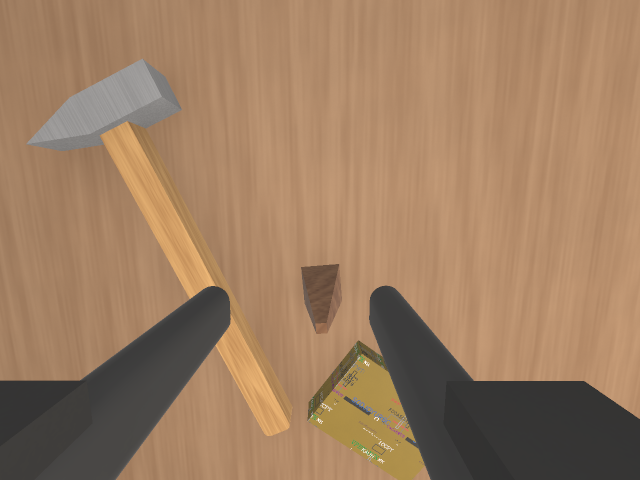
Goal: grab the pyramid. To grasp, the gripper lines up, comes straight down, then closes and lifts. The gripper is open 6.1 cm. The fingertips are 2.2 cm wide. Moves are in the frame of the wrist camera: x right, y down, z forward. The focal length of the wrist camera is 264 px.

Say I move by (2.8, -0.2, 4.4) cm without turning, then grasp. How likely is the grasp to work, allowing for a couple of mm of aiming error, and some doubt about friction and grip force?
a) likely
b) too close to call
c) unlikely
b

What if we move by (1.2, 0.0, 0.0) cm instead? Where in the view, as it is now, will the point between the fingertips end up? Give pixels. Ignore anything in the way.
(327, 309)

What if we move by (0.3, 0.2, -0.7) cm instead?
(306, 319)
